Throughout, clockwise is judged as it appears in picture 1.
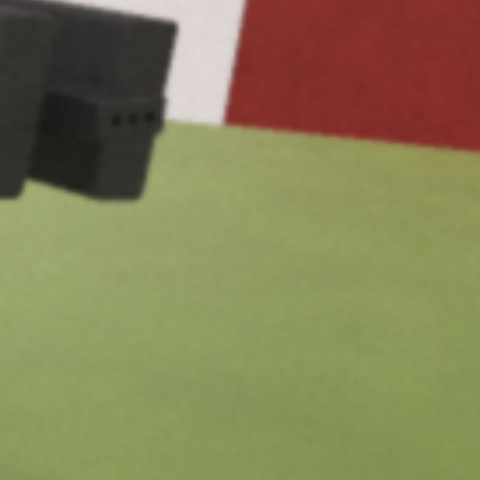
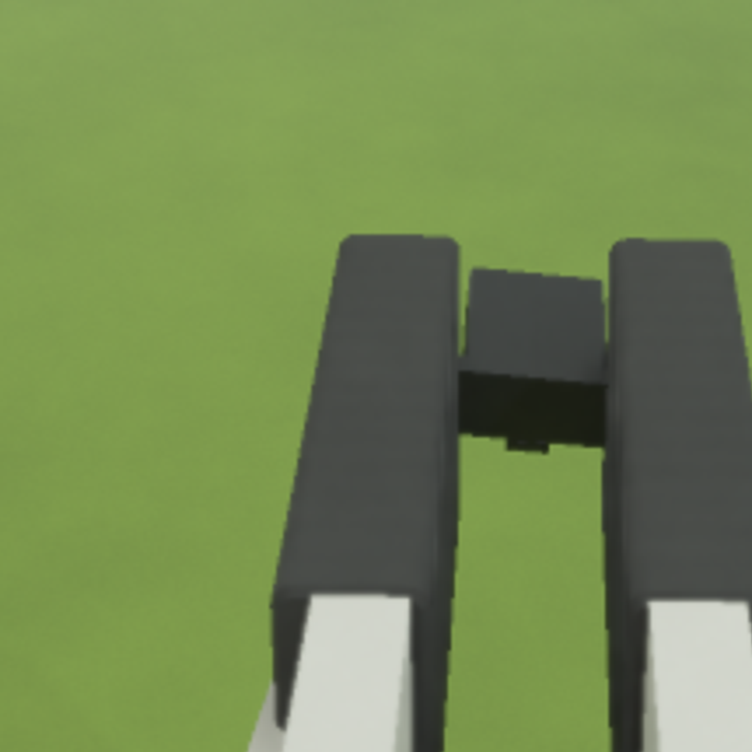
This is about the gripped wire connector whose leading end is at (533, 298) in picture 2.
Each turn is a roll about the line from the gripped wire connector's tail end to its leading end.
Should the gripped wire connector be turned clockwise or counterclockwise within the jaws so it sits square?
Clockwise
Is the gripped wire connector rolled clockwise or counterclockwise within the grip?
Counterclockwise
